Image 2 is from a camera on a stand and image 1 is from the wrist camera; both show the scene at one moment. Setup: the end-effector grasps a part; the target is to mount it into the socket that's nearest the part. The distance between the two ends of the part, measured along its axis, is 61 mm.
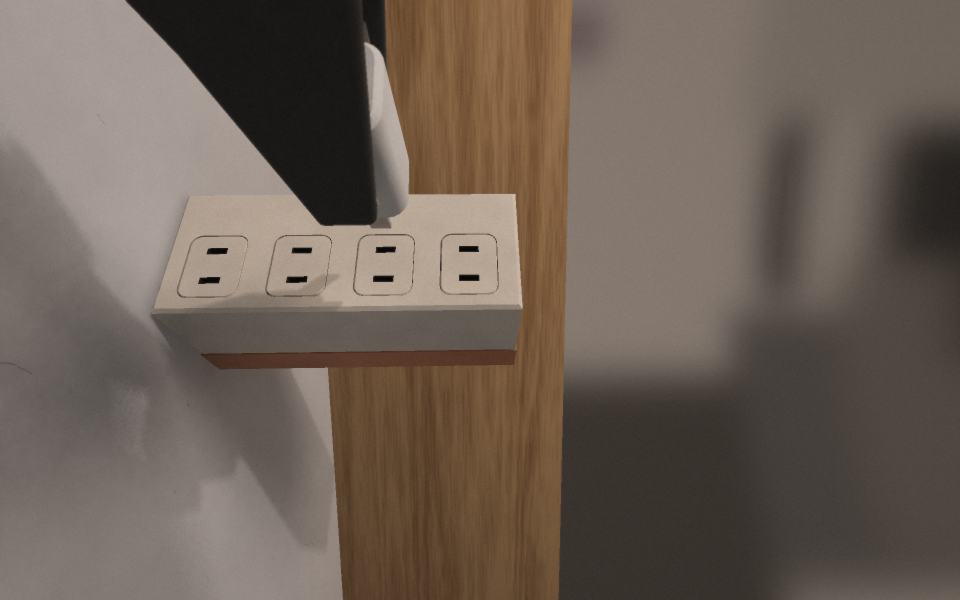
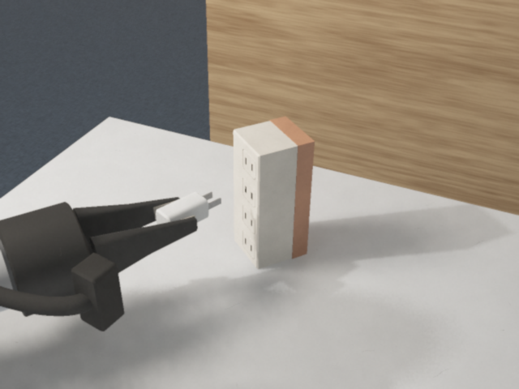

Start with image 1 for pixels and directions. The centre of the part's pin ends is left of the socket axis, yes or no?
no

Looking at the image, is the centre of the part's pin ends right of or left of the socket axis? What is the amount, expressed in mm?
right, 4.4 mm

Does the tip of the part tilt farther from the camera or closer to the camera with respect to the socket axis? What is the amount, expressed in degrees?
farther, 13 deg

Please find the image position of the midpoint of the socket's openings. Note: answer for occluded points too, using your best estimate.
x=384, y=263

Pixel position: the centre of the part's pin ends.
x=382, y=207

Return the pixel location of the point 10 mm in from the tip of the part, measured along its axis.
x=376, y=194

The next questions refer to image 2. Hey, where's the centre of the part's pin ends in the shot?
x=216, y=197

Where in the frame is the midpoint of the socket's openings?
x=248, y=192

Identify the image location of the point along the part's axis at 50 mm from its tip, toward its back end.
x=172, y=218

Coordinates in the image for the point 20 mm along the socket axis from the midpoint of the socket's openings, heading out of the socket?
x=229, y=198

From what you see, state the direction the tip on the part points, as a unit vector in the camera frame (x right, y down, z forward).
[0.75, -0.37, 0.55]

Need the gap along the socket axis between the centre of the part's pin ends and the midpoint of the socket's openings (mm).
33.2 mm

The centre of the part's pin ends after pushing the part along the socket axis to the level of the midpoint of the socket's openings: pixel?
x=248, y=188

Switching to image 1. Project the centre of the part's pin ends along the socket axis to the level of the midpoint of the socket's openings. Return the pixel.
x=396, y=262

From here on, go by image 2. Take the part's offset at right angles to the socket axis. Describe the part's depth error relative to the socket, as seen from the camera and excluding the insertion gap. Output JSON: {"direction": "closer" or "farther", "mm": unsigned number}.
{"direction": "closer", "mm": 2.4}

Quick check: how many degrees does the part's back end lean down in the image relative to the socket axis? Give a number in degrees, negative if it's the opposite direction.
9

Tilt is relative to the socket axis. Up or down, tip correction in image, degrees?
Down 9°
